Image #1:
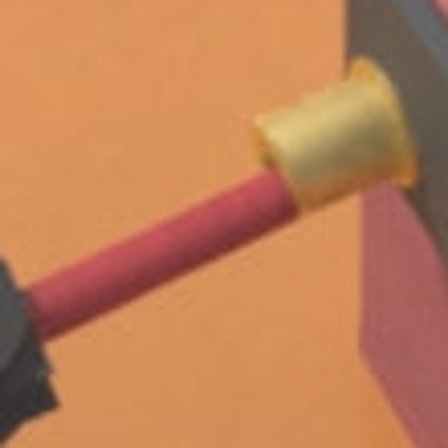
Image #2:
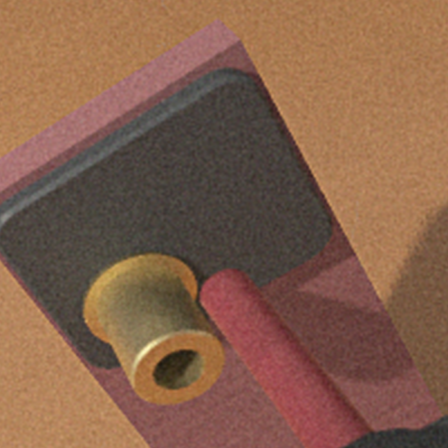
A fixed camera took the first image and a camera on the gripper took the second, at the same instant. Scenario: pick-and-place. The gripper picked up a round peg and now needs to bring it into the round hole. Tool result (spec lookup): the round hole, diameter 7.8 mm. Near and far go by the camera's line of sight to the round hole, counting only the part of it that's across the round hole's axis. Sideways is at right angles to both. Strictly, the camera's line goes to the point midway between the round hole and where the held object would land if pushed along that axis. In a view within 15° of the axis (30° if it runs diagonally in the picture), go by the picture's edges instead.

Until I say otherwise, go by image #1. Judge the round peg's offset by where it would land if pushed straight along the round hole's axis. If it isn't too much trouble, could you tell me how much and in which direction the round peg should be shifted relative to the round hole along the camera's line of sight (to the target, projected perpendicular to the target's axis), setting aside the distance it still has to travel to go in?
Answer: 17.0 mm away from the camera
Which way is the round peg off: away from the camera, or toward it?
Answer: toward
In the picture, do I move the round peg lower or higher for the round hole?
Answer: Move it higher in the picture.
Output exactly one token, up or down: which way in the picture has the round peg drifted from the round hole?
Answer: down
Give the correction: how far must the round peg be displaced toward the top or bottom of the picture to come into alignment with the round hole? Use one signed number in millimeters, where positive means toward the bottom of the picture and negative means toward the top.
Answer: -3.3 mm
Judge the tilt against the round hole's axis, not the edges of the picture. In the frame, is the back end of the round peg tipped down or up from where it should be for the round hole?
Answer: down
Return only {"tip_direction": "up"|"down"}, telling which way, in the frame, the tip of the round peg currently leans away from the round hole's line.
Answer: {"tip_direction": "up"}
